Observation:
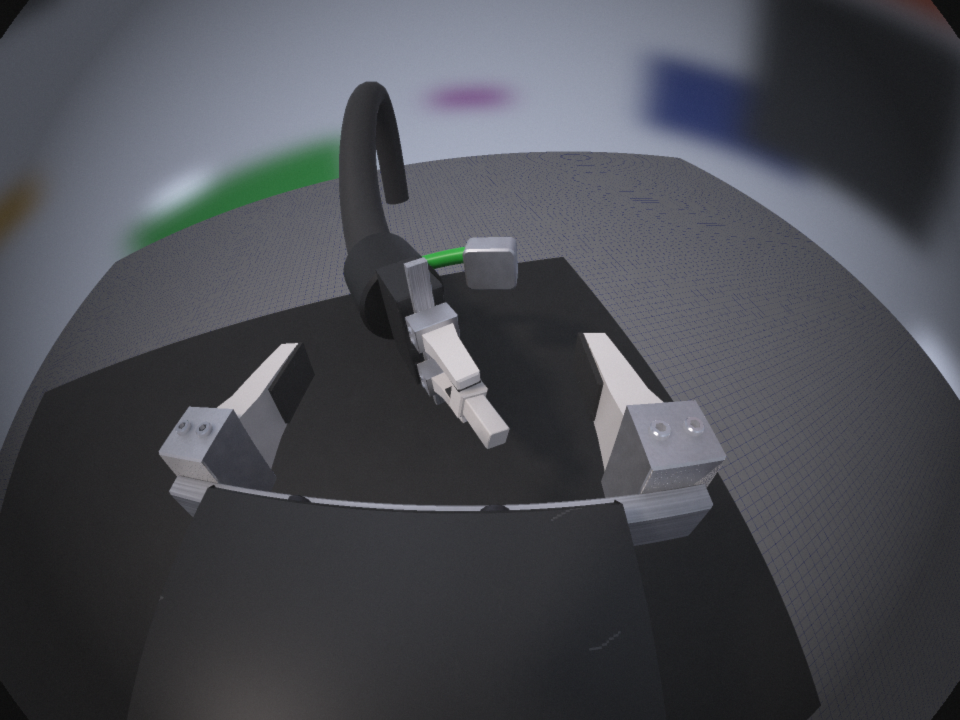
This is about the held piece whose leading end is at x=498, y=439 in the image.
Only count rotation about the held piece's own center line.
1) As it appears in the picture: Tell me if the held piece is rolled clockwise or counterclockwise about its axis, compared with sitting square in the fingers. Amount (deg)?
14° clockwise
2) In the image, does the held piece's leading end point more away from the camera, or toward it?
Toward
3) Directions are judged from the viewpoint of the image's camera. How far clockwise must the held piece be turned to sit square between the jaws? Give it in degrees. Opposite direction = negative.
-14
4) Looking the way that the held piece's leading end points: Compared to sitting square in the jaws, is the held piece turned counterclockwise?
Yes
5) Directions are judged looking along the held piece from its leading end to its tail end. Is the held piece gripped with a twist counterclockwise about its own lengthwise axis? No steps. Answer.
No
